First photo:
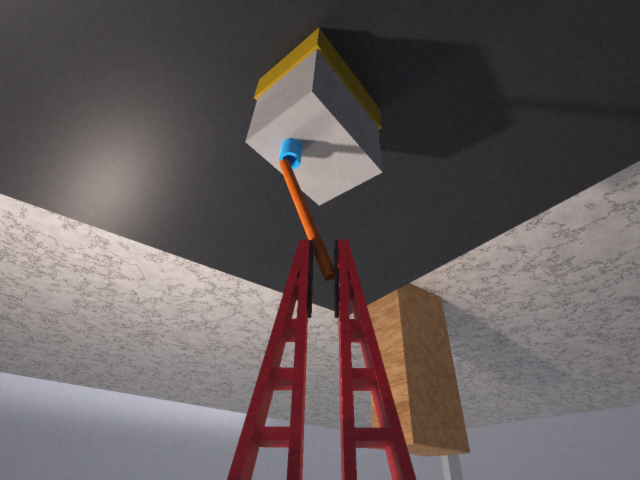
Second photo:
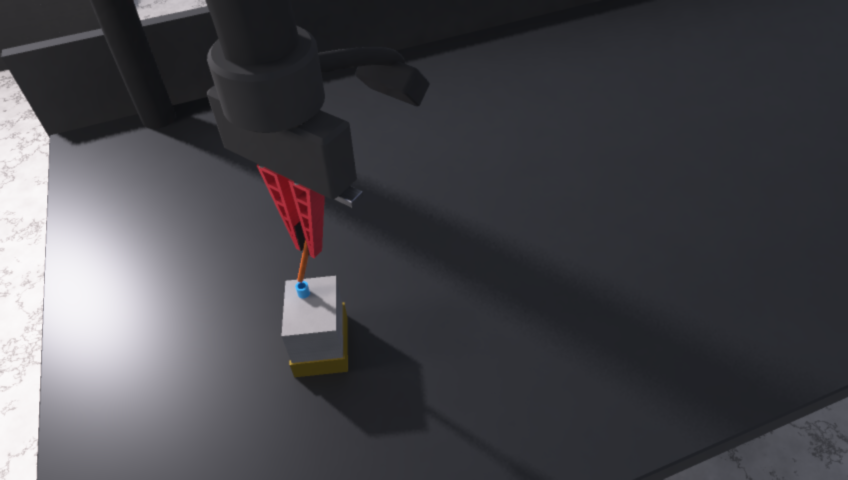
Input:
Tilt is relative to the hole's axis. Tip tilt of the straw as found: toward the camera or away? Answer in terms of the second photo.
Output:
As found, the tip is tilted 17° away from the camera.
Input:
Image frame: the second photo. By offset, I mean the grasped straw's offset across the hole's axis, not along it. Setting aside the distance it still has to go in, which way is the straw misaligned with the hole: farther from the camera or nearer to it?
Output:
Farther
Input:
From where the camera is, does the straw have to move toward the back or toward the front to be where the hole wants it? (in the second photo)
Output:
front
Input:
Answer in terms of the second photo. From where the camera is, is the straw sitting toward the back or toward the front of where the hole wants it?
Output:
back
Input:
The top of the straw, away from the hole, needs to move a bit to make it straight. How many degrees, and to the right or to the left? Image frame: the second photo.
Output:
12° to the left
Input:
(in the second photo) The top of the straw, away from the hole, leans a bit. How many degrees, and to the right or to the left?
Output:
12° to the right
